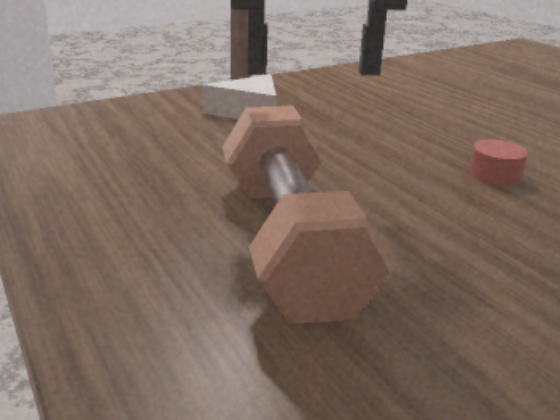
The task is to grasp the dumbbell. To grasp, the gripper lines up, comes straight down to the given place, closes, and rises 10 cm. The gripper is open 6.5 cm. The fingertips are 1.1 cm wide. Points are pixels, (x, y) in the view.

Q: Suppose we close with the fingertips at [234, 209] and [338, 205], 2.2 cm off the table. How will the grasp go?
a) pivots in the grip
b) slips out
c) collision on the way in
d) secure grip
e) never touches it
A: d
